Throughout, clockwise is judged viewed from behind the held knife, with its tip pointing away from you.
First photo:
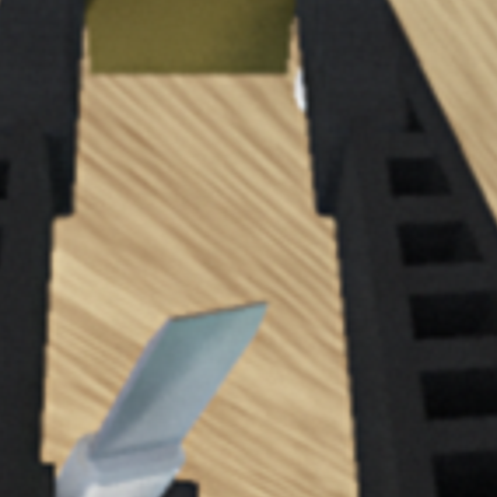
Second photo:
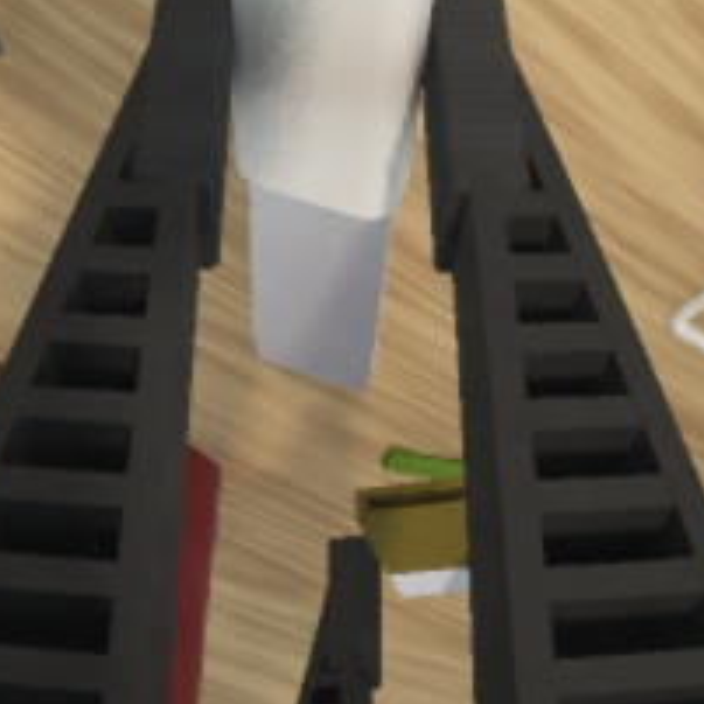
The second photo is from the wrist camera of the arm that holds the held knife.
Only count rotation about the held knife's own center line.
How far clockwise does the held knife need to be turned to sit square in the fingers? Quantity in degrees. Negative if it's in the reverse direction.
-21
